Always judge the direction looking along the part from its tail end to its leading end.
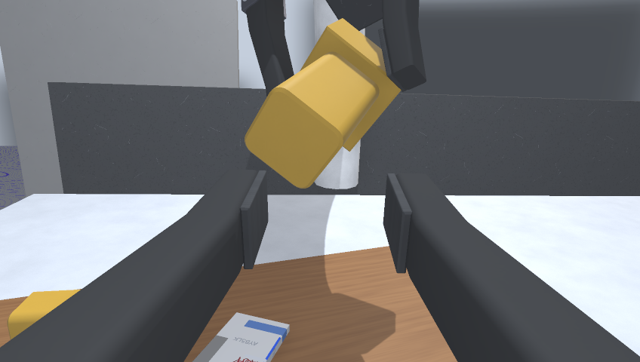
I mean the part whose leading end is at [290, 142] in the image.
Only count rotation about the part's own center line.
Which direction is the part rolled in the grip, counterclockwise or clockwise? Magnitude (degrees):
clockwise, 26 degrees
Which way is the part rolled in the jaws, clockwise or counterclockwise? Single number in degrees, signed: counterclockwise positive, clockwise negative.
-26
